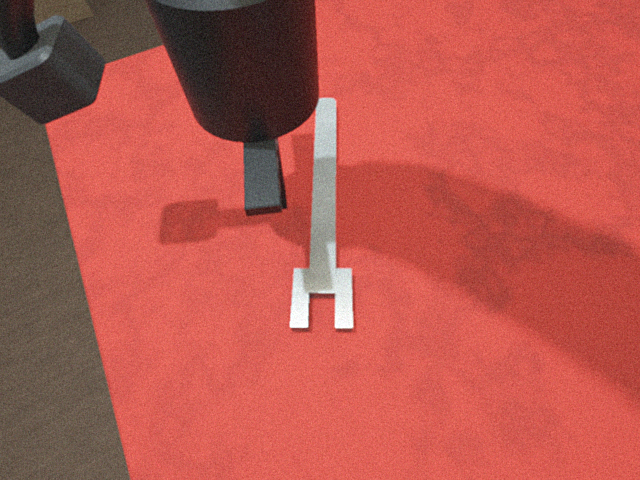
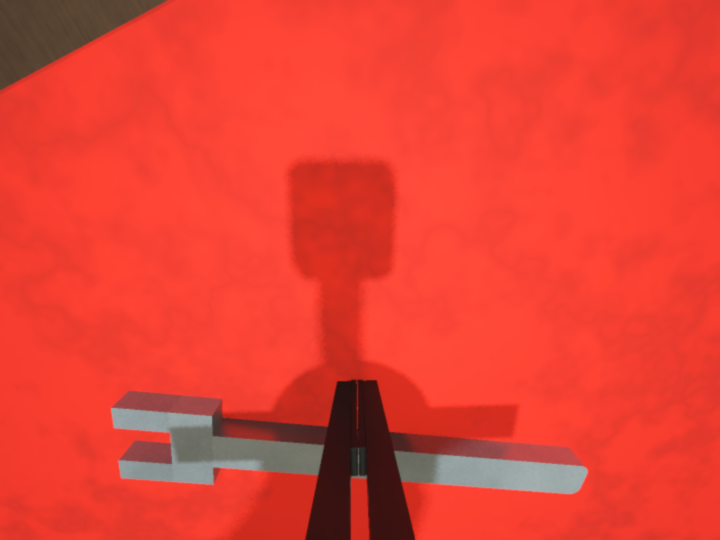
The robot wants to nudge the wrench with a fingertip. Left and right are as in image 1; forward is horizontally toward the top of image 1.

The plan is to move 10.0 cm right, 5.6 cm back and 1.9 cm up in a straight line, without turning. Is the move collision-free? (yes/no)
no
